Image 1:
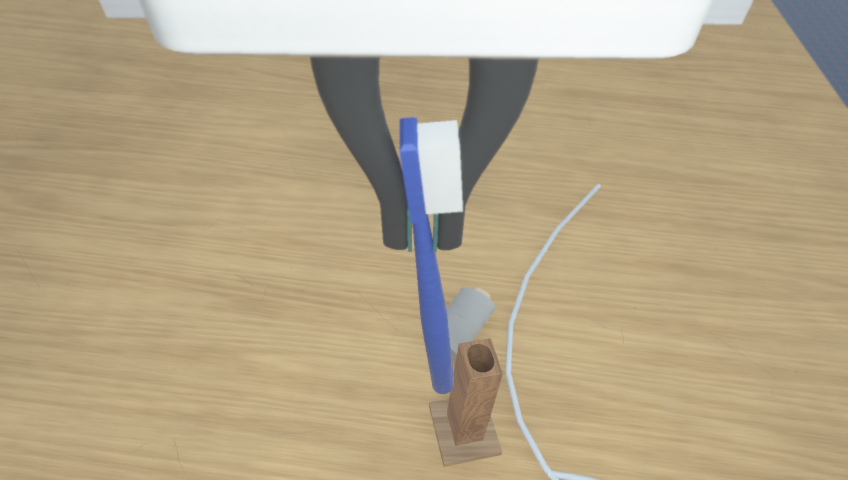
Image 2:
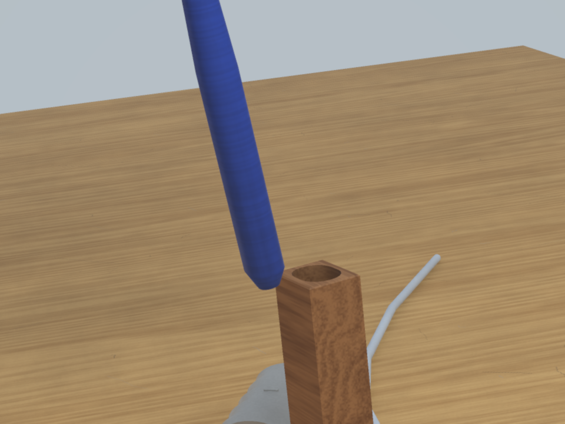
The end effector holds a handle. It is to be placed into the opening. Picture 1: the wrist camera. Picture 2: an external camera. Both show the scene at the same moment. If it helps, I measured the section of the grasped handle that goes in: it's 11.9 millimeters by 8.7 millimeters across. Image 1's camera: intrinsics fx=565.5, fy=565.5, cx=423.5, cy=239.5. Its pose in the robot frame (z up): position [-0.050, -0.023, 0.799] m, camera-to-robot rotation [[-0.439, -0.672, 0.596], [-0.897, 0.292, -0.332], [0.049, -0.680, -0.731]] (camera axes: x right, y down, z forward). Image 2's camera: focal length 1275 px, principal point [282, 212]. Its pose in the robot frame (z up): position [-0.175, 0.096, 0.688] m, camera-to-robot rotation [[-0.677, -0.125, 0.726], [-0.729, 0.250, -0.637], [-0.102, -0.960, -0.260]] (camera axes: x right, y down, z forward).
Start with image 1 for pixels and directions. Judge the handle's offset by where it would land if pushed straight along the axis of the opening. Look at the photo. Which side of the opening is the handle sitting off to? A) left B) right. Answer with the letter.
A
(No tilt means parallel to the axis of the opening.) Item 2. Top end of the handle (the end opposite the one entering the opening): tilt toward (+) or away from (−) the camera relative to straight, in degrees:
6°
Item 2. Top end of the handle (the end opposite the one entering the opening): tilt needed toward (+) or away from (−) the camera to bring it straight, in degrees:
-6°
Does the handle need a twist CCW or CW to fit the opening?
It needs an 11° twist CCW.
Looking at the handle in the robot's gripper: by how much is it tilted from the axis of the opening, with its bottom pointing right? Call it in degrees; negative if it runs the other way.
7
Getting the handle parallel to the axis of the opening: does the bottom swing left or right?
left
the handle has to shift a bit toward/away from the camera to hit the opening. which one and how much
away, 18.9 mm
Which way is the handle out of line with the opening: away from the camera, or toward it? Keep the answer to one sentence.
It is out of line toward the camera.
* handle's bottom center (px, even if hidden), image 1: [443, 384]
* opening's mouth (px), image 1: [480, 357]
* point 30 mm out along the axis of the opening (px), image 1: [490, 317]
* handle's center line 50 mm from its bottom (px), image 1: [434, 320]
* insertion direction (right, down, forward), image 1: [-0.05, 0.68, 0.73]
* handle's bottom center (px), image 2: [267, 283]
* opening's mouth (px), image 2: [316, 273]
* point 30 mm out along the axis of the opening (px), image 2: [304, 156]
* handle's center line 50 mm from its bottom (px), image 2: [219, 81]
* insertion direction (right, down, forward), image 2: [0.10, 0.96, 0.26]
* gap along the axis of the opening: 5.1 mm
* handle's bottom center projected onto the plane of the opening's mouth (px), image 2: [270, 303]
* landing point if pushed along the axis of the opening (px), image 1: [442, 390]
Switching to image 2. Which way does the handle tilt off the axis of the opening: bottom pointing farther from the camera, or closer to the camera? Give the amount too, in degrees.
farther, 6 degrees
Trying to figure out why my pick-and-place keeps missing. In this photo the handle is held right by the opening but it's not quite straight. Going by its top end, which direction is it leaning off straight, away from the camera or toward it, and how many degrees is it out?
Toward the camera, 6°
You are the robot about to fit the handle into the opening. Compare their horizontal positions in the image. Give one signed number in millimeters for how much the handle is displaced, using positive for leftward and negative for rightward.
+11.9 mm
